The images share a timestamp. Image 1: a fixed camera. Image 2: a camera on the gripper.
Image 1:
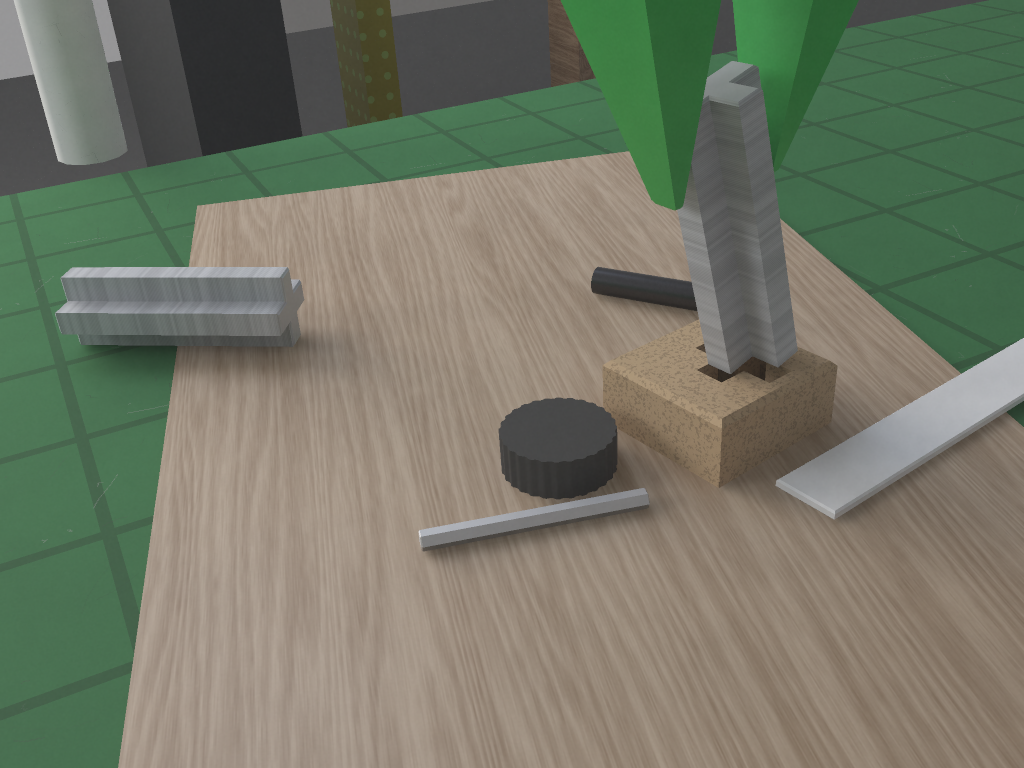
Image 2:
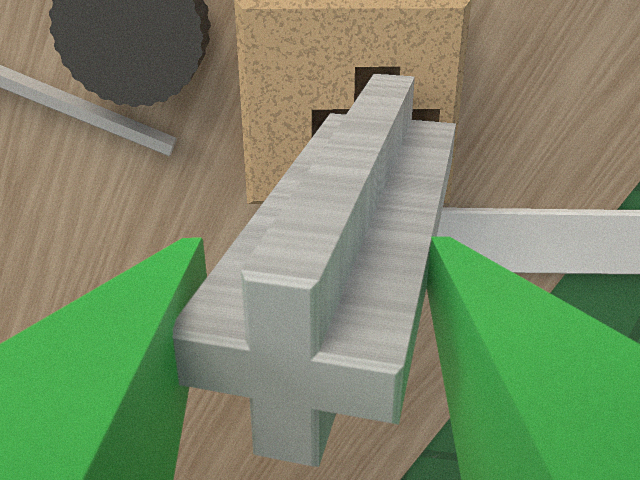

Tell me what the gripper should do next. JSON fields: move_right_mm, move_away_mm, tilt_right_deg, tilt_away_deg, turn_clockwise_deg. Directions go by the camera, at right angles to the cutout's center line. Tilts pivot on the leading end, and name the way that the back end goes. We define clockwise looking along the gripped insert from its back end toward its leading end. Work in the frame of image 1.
{"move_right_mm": -2.4, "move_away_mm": -2.6, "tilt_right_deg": 10, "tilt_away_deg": 11, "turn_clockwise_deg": 0}
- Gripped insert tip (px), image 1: [751, 345]
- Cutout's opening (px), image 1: [742, 359]
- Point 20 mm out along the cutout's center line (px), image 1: [745, 301]
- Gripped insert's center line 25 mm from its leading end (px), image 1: [740, 280]
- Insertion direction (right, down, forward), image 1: [0.06, 0.86, 0.51]
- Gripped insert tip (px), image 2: [391, 136]
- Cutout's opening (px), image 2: [375, 129]
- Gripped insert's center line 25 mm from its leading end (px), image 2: [372, 177]
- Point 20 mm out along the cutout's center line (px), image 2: [382, 163]
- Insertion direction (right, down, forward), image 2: [-0.01, -0.50, 0.87]
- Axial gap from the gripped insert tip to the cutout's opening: 3.7 mm
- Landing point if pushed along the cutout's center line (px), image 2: [389, 130]
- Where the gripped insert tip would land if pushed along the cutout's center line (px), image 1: [750, 355]
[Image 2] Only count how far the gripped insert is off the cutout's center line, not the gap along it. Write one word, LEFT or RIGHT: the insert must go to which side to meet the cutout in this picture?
LEFT
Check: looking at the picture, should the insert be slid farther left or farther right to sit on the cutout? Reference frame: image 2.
Farther left
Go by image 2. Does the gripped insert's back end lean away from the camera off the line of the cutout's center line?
No
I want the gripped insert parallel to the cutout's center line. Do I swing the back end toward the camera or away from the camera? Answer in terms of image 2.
Away
